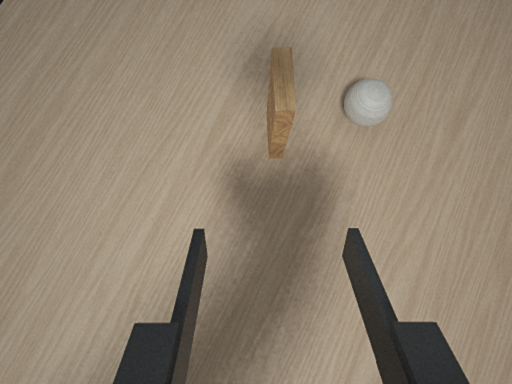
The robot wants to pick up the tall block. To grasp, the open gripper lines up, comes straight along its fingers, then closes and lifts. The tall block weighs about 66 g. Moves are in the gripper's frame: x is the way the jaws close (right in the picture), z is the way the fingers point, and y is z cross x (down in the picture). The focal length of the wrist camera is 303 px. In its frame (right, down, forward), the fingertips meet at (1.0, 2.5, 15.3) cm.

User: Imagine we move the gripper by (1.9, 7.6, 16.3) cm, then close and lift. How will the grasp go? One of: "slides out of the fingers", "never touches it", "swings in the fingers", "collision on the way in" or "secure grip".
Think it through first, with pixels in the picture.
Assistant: Open fingertips: (249, 189) and (313, 189)
Their height above the table: 1.7 cm
Way in: clear.
Between the pads: nothing. They close 4.7 cm to the side of it.
Answer: never touches it
